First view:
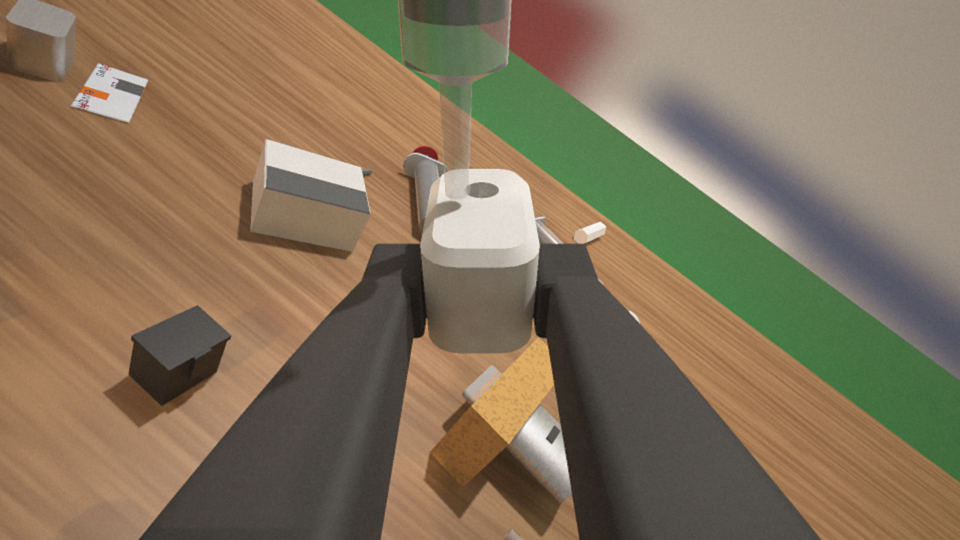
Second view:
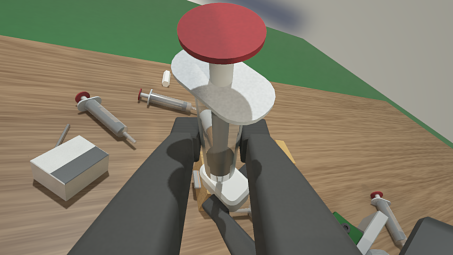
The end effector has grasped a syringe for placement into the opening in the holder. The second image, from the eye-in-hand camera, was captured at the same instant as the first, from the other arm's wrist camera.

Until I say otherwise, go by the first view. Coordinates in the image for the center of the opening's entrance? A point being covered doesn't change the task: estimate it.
(481, 189)
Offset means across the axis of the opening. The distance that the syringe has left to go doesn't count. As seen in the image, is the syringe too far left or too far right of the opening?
Too far left
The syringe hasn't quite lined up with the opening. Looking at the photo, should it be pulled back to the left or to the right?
It should be pulled back to the right.
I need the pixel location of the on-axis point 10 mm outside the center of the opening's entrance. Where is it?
(481, 139)
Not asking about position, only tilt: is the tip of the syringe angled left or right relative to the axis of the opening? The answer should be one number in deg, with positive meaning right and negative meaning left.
-1
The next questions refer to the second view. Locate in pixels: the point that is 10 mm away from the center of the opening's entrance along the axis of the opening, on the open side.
(218, 165)
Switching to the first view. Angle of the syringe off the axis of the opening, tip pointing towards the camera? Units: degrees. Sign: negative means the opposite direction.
-2
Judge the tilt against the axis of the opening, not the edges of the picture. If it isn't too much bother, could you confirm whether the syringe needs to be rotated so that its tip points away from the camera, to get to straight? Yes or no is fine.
No
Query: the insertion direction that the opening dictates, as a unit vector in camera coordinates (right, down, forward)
[0.00, 0.80, 0.60]
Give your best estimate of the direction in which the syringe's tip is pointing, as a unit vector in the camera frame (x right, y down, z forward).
[-0.02, 0.78, 0.63]
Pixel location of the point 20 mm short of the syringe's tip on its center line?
(455, 78)
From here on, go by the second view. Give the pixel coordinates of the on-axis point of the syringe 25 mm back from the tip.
(219, 165)
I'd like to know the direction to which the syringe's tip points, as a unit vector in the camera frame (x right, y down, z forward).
[-0.03, 0.52, 0.85]
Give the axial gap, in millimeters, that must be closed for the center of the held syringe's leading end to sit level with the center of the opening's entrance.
2.0 mm
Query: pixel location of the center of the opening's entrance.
(219, 171)
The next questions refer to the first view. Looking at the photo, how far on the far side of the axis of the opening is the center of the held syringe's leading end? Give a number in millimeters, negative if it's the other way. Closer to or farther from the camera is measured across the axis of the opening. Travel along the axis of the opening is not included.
-5.2
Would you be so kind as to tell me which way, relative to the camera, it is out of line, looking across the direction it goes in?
Toward the camera
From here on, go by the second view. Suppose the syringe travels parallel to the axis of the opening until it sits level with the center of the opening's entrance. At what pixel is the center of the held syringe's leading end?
(219, 182)
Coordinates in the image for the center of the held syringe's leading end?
(219, 181)
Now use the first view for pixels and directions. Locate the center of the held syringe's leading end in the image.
(456, 193)
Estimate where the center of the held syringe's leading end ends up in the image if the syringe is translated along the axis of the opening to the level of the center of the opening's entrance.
(457, 203)
